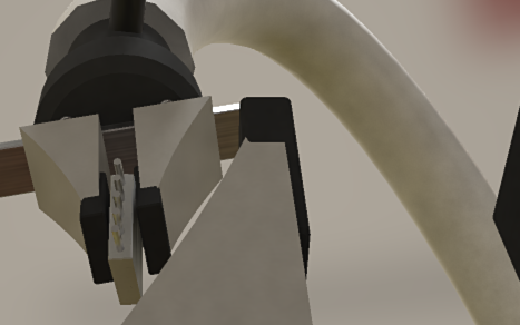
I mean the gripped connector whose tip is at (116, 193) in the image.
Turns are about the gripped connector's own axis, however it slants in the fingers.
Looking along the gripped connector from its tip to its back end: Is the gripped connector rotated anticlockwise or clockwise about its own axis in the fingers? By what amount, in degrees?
7 degrees clockwise

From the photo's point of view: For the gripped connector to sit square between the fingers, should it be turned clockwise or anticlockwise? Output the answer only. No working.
Anticlockwise

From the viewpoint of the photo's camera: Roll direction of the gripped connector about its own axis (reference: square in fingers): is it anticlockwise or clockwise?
Clockwise

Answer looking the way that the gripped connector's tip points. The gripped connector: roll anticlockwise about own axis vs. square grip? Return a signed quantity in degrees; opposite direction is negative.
7
